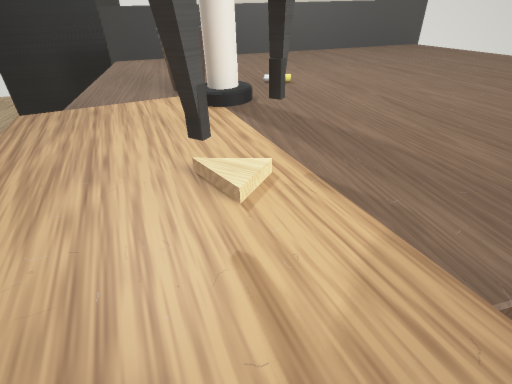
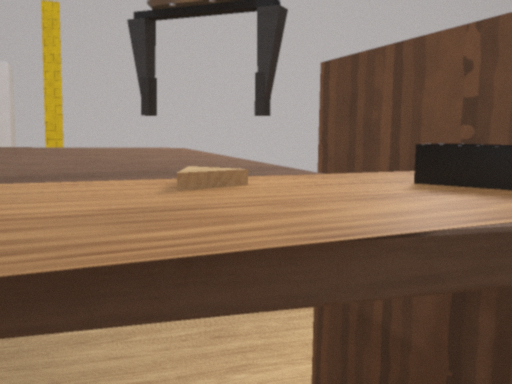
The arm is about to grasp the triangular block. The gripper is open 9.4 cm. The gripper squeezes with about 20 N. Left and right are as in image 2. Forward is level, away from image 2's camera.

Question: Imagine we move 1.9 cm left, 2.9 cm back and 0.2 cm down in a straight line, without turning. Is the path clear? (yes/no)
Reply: yes
